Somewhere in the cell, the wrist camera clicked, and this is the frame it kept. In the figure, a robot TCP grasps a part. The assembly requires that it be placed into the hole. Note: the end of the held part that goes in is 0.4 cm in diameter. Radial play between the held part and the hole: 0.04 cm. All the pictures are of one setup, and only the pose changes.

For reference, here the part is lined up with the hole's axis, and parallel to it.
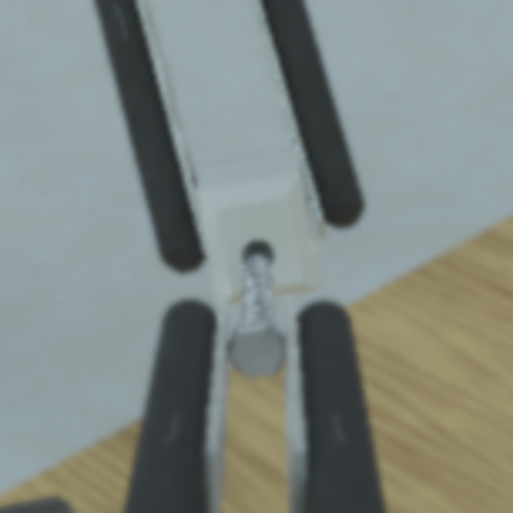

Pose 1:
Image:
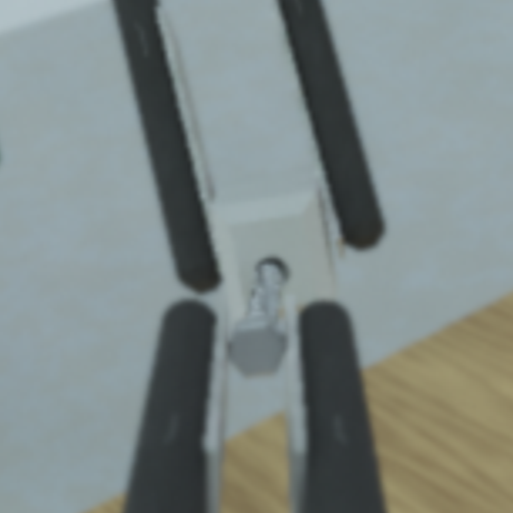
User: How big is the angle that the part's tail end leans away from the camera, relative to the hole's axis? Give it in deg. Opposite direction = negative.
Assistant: 0
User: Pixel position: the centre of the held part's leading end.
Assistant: (268, 278)
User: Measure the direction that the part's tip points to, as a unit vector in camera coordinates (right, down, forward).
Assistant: [0.04, -0.21, 0.98]
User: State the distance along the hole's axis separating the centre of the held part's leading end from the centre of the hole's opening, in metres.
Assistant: 0.0028

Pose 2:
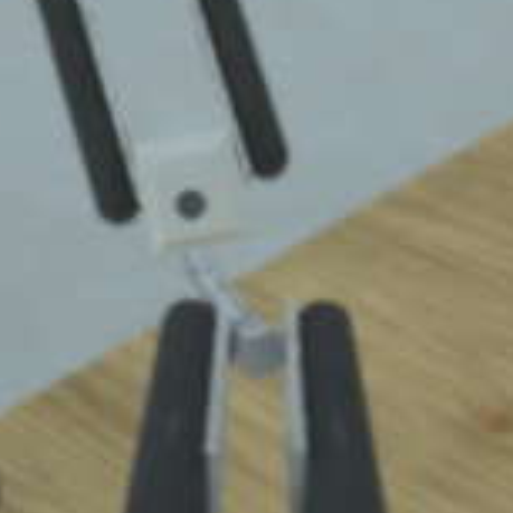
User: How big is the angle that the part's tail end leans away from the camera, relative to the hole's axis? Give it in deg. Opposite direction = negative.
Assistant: 4
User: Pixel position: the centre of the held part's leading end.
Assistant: (195, 258)
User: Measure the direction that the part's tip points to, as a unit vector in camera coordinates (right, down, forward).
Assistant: [-0.28, -0.31, 0.91]
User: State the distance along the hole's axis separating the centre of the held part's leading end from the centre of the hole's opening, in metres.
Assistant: 0.0215

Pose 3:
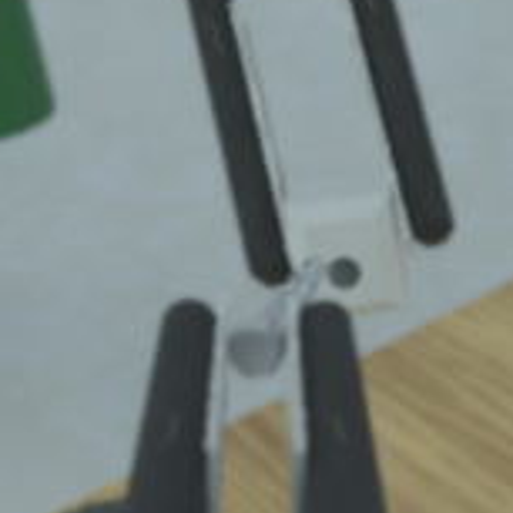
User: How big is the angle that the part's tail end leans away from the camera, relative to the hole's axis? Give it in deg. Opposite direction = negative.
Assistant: 2
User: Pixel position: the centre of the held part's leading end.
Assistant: (315, 269)
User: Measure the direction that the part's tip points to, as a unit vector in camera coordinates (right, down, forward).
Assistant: [0.25, -0.26, 0.93]
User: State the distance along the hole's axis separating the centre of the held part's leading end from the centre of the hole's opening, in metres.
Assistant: 0.0074

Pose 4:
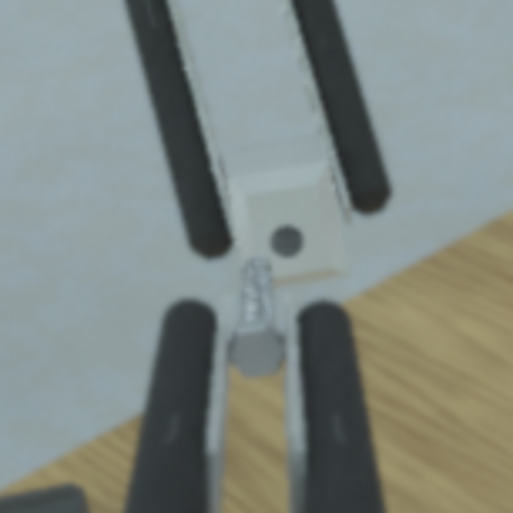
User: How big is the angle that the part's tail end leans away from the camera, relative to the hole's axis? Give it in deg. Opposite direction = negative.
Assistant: 0
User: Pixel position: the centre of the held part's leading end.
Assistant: (257, 268)
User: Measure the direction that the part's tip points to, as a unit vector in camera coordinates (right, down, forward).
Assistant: [-0.01, -0.26, 0.97]
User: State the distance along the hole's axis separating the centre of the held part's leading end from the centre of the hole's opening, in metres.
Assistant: 0.0085
